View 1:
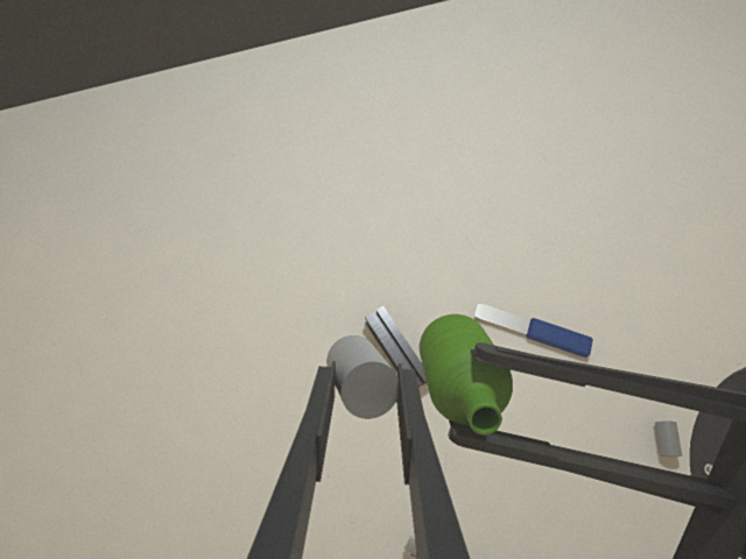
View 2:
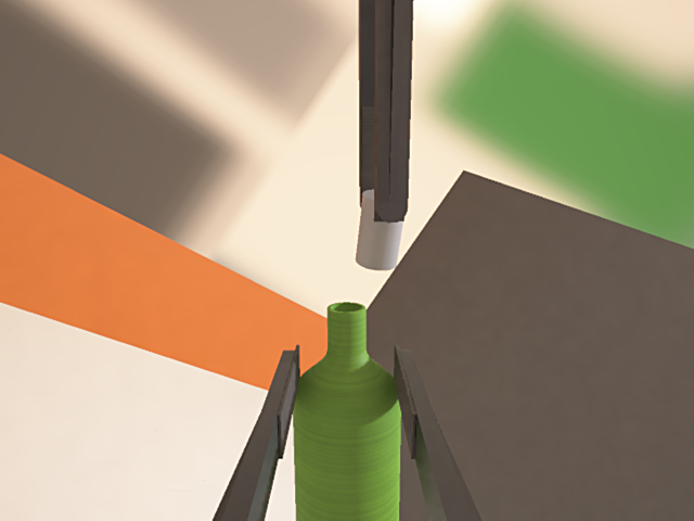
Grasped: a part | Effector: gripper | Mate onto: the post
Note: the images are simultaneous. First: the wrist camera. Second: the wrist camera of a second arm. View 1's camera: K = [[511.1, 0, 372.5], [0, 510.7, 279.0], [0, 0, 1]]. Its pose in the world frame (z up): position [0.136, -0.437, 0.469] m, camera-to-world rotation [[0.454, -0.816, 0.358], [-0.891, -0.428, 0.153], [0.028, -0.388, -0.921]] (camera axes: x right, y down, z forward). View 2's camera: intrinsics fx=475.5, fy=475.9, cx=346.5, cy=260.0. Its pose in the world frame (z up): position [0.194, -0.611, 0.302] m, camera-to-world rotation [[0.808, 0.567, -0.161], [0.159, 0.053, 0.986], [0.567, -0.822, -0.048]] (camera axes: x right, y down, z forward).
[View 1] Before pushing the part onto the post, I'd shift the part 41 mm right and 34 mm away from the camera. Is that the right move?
No. Tilt the part's back end 14° left, pivoting on its leading end. Then make that move, and push it straight on.

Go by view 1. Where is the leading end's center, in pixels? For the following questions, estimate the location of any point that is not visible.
[351, 359]

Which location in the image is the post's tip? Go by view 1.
[485, 419]

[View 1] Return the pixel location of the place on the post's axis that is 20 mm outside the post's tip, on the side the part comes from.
[498, 450]

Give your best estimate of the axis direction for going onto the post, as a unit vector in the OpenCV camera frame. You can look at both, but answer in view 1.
[0.00, -0.22, 0.98]

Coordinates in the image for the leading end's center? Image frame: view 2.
[375, 262]

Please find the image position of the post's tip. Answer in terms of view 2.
[346, 307]

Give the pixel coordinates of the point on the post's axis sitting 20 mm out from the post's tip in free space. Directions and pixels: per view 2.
[346, 242]

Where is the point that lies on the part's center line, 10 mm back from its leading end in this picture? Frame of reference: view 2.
[379, 239]

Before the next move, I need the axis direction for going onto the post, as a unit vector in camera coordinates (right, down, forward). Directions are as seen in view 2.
[0.00, 0.98, 0.19]

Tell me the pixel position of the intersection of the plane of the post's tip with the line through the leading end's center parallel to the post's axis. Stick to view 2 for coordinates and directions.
[375, 270]

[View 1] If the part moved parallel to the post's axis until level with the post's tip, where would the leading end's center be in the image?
[352, 355]

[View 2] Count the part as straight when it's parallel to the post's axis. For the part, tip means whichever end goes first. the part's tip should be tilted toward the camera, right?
yes

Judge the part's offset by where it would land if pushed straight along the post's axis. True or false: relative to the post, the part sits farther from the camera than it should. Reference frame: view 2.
True

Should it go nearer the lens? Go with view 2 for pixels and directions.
Yes
